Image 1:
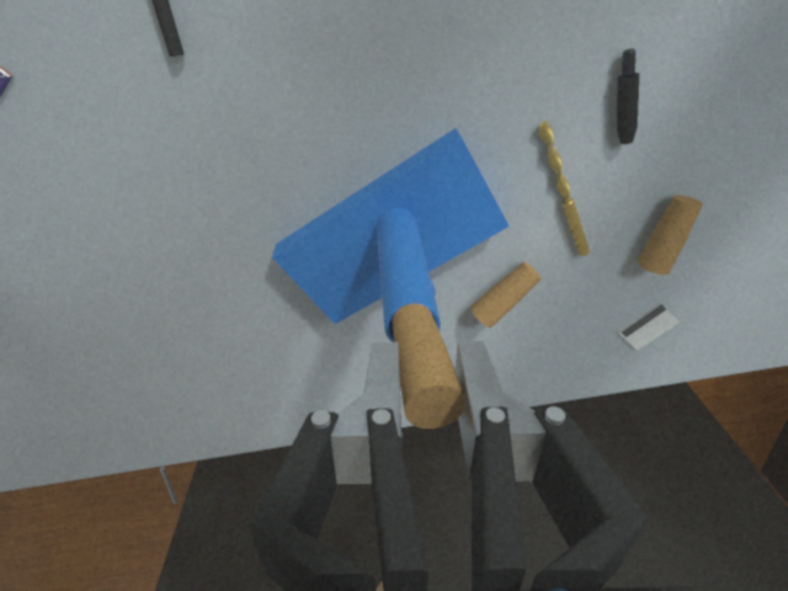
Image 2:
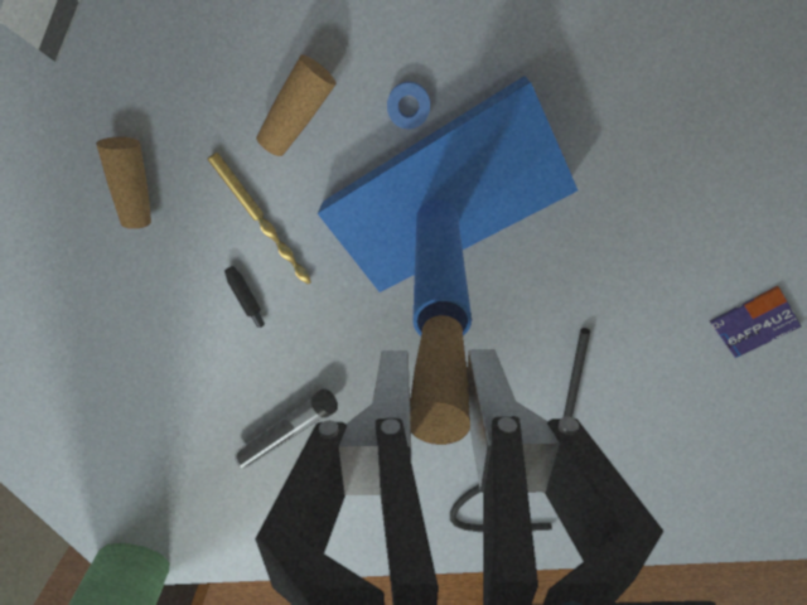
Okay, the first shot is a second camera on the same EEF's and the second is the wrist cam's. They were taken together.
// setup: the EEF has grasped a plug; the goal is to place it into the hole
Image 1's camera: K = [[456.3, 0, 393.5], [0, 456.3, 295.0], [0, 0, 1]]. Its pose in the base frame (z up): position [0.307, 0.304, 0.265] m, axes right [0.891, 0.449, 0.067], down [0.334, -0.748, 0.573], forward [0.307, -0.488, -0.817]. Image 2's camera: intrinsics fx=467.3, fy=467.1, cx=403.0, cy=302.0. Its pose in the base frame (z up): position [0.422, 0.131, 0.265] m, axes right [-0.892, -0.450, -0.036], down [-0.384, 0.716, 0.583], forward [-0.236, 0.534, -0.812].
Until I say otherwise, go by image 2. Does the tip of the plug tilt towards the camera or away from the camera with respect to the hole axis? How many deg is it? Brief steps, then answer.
Tip at [442, 331]
30 mm back along its center line: [439, 394]
If it were straight, that would be at [445, 394]
The difference has a component of 0.0 px away from the camera
At about 2.3 px/mm, that's 0.0 / 2.3 = 0.0 mm
Its rear end leans asin(0.0 / 30) = 0° that way
Final answer: 0 deg
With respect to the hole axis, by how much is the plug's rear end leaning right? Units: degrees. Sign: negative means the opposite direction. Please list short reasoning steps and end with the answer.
Tip at [442, 331]
30 mm back along its center line: [439, 394]
If it were straight, that would be at [445, 394]
The difference has a component of 5.9 px left
At about 3.31 px/mm, that's 5.9 / 3.31 = 1.8 mm
Its rear end leans asin(1.8 / 30) = 3° that way, so its tip points right
Final answer: -3
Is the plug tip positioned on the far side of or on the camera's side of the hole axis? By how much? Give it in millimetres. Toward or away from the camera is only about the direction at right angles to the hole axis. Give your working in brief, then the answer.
Image 2: tip at [442, 331], hole at [442, 321]
Image 1: tip at [412, 319], hole at [412, 327]
Let g be the gap along the axis, d the offset away from image 2's camera, and s the offset to the right in image 2
s ≈ -0.2 mm
In image 2 it looks 3.5 mm out along the axis: 0.62 g + 0.79 d = 3.5
In image 1 it looks -2.7 mm out along the axis: 0.64 g - 0.77 d - 0.04 s = -2.7
Solving: g = 0.6 mm, d = 4.0 mm
Final answer: far side, 4.0 mm
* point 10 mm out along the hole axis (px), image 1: [415, 345]
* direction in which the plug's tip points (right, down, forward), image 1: [-0.13, -0.57, 0.82]
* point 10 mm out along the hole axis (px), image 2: [443, 340]
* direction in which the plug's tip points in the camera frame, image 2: [0.09, -0.59, 0.81]
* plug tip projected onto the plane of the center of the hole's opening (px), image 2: [442, 330]
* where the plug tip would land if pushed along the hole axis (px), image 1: [412, 318]
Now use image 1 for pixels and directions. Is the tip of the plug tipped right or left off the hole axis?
left
